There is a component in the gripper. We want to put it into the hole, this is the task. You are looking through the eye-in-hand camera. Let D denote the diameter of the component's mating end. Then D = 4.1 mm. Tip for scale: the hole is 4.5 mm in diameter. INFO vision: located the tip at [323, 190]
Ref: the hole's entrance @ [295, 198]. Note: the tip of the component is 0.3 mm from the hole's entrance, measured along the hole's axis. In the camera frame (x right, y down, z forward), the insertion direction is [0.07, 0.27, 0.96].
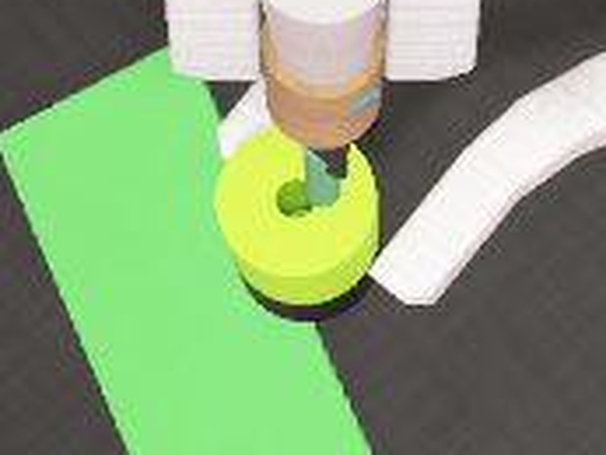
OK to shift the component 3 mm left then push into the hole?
No. Swing the component's back end 3° left, pivoting on its tip. Then make that move, and slide it straight in.

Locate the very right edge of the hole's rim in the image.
[315, 194]

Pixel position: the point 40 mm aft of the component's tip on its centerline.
[323, 51]

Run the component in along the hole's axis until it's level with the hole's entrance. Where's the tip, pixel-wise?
[323, 191]

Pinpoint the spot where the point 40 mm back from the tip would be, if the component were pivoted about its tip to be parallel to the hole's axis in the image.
[299, 58]
